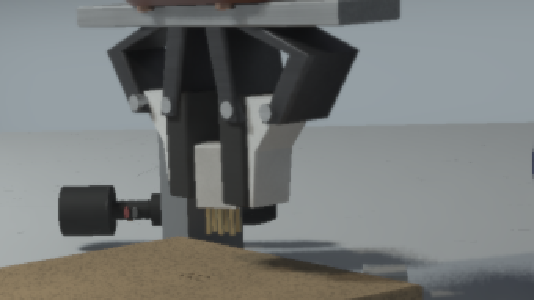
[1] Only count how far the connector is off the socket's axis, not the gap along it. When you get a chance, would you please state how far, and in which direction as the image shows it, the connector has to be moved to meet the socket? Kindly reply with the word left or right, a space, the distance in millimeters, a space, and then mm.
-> left 8 mm
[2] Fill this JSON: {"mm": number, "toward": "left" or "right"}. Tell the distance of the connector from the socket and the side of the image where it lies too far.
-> {"mm": 8, "toward": "right"}
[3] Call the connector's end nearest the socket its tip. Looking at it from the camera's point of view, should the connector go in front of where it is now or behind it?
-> front
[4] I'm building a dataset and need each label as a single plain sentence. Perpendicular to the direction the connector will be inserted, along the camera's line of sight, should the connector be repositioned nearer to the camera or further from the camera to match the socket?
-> It should be repositioned nearer to the camera.
